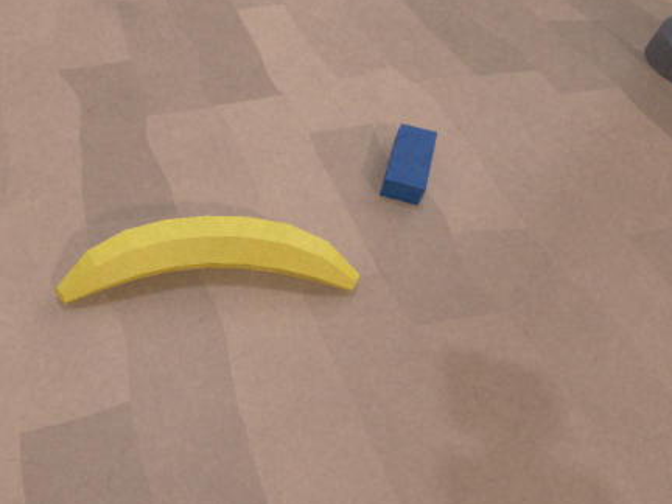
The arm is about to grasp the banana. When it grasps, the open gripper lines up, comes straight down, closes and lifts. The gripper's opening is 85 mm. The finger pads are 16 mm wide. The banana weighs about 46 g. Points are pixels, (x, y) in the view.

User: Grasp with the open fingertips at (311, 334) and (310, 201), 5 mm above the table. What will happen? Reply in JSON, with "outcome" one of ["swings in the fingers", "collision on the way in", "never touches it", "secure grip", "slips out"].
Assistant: {"outcome": "secure grip"}
